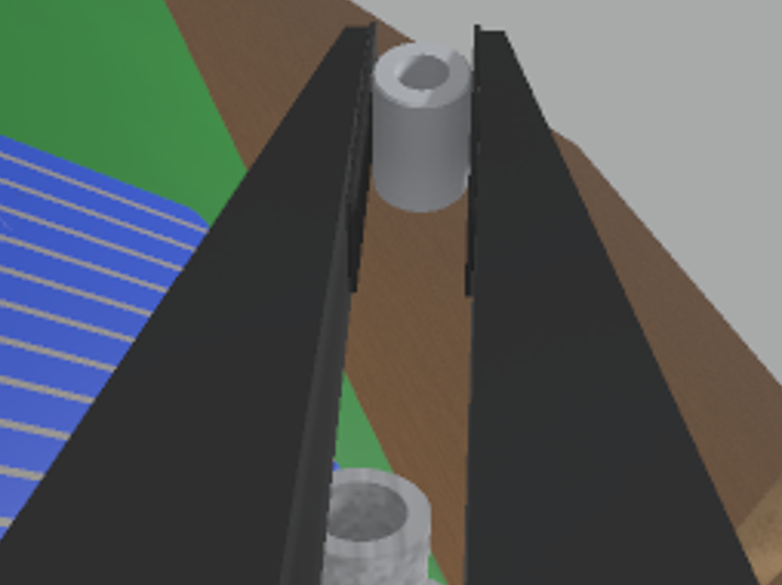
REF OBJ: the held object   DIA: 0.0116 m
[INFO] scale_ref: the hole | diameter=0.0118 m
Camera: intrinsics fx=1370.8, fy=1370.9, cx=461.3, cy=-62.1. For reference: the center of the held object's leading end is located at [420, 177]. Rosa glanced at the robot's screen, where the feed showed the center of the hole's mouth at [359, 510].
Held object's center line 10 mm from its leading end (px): [421, 115]
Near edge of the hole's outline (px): [357, 541]
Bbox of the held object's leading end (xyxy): [373, 144, 468, 211]
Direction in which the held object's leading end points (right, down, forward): [-0.02, 0.82, 0.57]
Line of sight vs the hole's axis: 55 deg
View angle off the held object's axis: 45 deg
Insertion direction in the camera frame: [-0.07, 0.98, 0.21]
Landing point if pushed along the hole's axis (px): [401, 473]
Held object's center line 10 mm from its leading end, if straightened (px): [426, 98]
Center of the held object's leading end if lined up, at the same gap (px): [378, 200]

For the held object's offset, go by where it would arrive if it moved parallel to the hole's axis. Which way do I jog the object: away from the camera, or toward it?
toward

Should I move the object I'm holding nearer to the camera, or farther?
I should move it nearer.

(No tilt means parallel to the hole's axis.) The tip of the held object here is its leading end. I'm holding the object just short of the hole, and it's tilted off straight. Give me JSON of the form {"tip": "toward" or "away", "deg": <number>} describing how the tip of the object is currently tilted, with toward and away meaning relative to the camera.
{"tip": "away", "deg": 23}

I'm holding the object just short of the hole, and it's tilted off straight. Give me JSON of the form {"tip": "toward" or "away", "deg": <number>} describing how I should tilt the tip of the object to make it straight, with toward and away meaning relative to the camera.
{"tip": "toward", "deg": 23}

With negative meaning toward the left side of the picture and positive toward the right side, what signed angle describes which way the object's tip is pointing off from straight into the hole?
+3°
